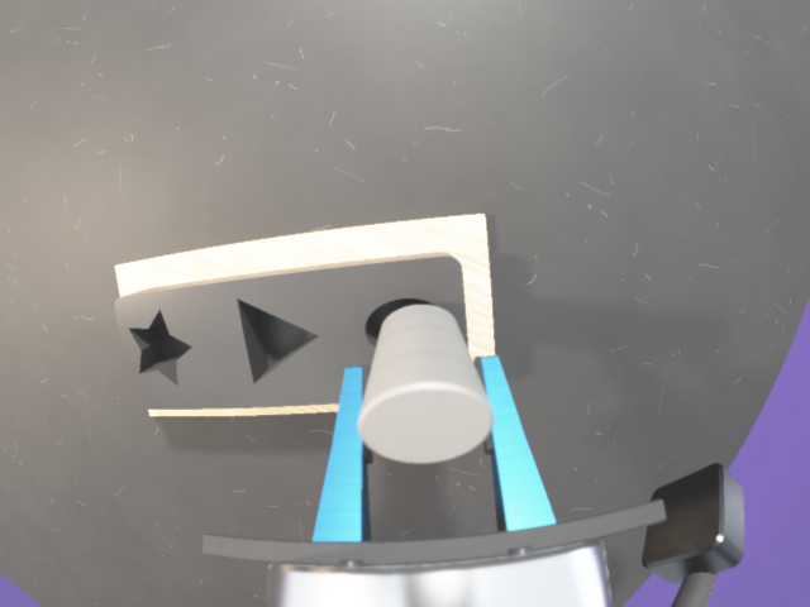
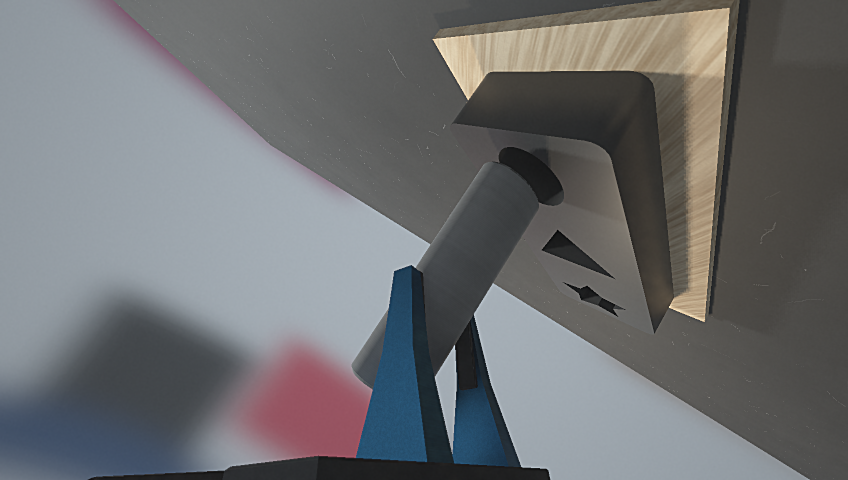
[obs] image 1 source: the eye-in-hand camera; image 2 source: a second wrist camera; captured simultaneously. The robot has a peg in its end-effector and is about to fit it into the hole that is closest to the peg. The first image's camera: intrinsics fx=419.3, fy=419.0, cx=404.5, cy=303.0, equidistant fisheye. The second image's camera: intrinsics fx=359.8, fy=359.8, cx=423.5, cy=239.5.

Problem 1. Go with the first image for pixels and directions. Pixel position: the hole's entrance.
[406, 327]
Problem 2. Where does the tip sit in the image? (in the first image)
[419, 329]
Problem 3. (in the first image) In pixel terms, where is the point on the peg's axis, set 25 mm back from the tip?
[420, 349]
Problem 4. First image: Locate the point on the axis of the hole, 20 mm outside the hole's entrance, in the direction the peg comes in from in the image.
[405, 341]
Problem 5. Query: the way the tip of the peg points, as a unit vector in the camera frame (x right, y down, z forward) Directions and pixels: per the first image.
[0.01, -0.21, 0.98]
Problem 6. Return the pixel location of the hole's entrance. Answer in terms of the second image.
[530, 178]
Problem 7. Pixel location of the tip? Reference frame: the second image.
[511, 187]
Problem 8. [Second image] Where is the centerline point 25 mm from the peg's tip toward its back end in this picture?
[474, 246]
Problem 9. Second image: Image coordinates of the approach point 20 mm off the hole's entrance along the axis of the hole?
[501, 223]
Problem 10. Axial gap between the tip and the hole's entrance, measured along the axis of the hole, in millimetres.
8.1 mm
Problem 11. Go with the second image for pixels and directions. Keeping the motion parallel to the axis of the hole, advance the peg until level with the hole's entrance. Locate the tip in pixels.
[524, 168]
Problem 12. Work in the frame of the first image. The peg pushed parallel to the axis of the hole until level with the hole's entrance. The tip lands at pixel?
[418, 324]
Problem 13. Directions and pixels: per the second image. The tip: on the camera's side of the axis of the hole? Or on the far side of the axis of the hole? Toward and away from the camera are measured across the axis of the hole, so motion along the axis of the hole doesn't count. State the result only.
camera's side
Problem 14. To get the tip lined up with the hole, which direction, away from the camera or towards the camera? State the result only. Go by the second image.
away
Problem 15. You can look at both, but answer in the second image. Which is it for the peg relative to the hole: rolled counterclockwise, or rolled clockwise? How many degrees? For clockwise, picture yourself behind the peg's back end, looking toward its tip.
1° clockwise
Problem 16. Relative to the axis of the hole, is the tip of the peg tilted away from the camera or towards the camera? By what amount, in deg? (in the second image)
0°
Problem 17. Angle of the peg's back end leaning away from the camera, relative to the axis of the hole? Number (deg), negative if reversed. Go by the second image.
0
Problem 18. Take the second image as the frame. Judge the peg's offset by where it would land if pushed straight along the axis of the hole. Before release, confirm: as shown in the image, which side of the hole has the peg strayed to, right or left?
Left
